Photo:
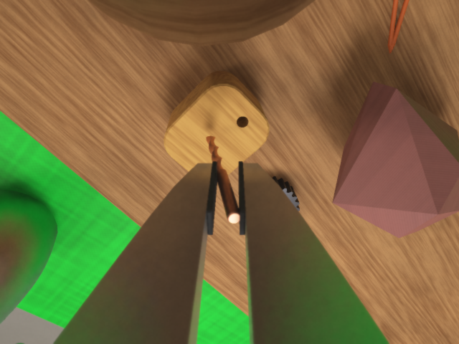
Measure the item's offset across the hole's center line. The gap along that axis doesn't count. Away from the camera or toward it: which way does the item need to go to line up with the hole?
toward
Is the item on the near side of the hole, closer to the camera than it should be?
No
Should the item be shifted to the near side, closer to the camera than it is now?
Yes
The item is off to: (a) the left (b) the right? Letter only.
a
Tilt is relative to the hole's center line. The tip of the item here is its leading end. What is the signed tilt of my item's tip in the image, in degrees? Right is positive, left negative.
-6°
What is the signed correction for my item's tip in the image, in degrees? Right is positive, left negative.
6°
